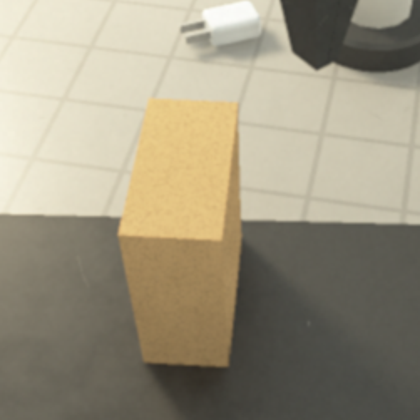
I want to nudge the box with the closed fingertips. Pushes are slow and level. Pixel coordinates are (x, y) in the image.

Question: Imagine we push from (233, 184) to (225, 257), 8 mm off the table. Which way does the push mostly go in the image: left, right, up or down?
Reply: down

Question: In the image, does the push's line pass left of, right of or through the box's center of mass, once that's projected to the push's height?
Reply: Right of it

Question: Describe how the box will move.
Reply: It slides, and turns clockwise by about 20° (seen from above).
